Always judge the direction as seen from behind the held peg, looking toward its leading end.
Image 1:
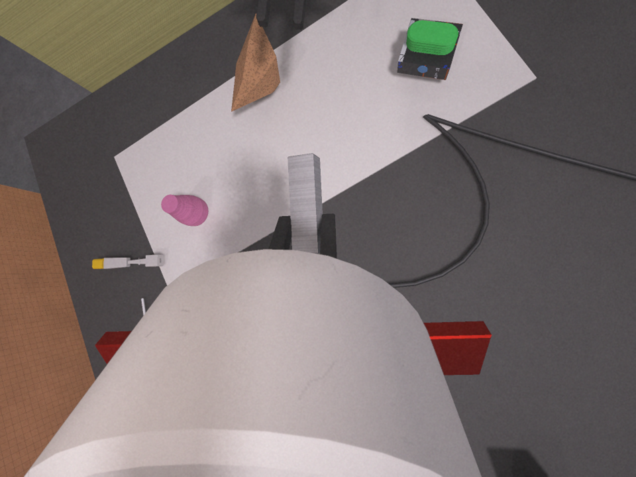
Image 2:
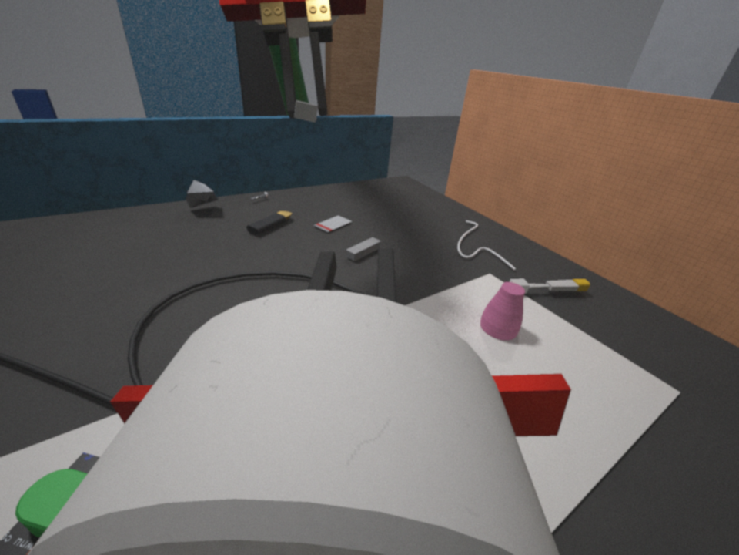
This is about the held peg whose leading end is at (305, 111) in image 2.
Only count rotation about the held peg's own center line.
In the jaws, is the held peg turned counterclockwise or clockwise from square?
counterclockwise

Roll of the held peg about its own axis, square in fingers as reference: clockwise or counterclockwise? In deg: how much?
counterclockwise, 16 deg
